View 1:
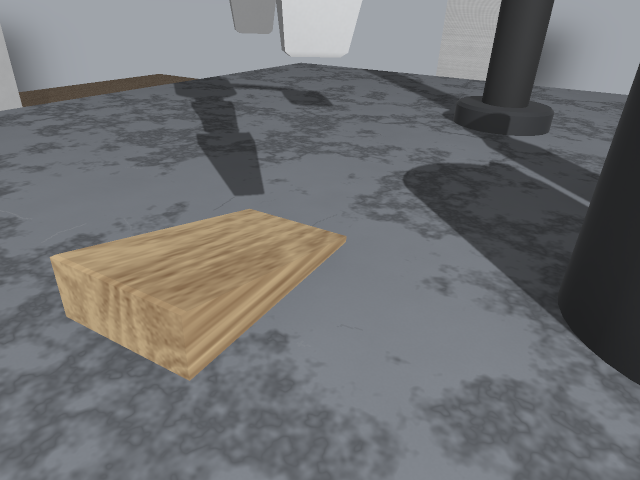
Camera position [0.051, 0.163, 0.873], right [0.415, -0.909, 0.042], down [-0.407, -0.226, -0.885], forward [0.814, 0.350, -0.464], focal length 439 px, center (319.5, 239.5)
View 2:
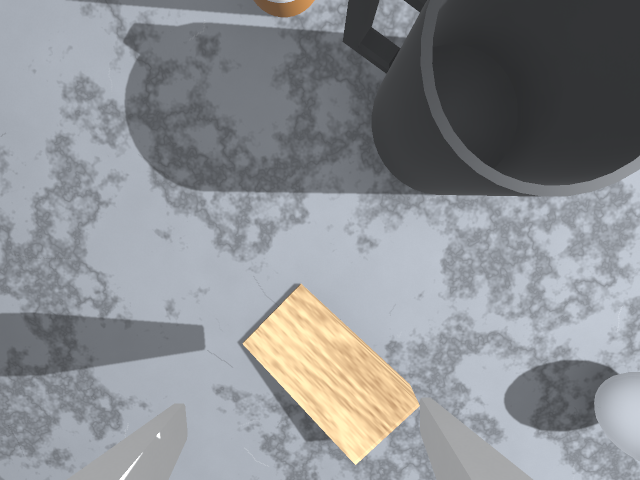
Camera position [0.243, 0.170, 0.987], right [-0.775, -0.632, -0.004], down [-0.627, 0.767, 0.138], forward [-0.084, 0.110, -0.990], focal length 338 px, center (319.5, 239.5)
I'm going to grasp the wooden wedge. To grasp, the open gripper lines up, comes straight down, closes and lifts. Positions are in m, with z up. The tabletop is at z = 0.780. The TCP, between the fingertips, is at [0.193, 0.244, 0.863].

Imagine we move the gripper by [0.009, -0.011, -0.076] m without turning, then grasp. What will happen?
It slips out of the fingers as they lift.

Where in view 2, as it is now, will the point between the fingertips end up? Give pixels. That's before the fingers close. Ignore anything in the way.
[309, 314]
